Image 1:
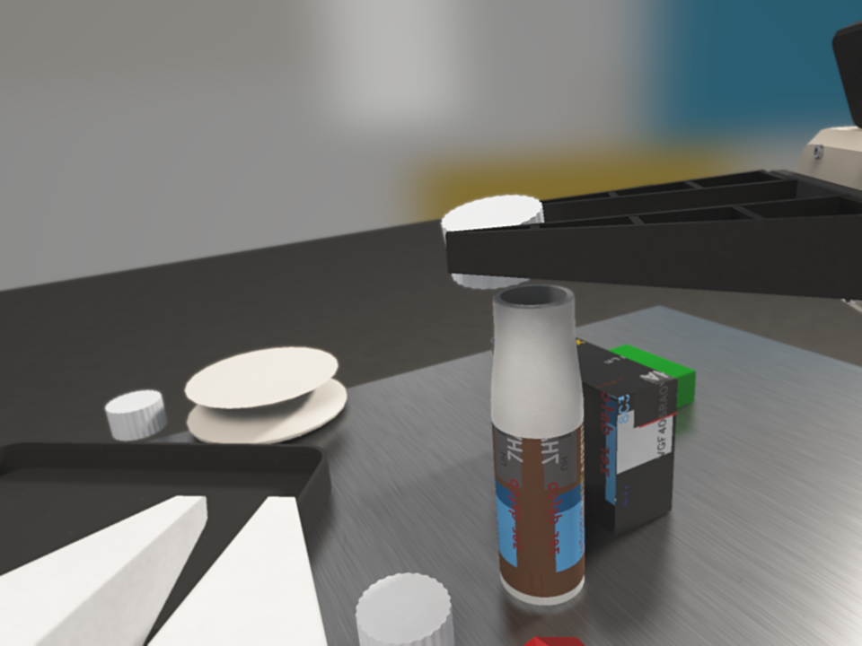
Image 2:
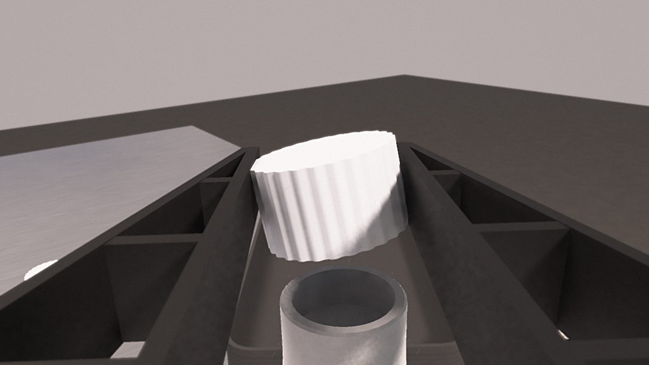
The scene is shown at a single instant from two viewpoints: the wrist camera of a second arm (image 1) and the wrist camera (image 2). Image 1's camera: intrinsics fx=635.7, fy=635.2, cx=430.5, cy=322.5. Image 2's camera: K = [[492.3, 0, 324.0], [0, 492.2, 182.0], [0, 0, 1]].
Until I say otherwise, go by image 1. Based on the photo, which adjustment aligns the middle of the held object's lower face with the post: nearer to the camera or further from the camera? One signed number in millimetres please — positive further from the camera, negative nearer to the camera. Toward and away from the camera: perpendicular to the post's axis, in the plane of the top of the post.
0.0
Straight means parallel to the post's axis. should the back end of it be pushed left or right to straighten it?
right
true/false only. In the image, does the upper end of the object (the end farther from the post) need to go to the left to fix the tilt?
false
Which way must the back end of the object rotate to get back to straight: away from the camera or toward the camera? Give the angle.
Away from the camera, 10°
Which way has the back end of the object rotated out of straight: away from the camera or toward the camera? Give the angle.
Toward the camera, 10°
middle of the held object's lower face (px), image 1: [499, 266]
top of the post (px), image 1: [533, 294]
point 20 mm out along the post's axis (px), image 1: [531, 240]
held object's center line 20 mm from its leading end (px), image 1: [491, 214]
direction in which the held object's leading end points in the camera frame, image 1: [0.20, 0.86, 0.47]
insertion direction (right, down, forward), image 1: [0.08, 0.94, 0.32]
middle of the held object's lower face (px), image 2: [338, 229]
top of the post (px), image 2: [343, 295]
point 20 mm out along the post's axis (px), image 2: [341, 215]
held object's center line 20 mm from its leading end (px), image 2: [321, 151]
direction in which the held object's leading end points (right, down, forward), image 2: [0.21, 0.95, 0.24]
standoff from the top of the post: 11.2 mm
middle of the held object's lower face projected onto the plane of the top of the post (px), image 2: [339, 269]
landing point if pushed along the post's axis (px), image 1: [501, 296]
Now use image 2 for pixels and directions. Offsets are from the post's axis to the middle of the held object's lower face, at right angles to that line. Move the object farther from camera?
No
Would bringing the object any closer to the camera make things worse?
No
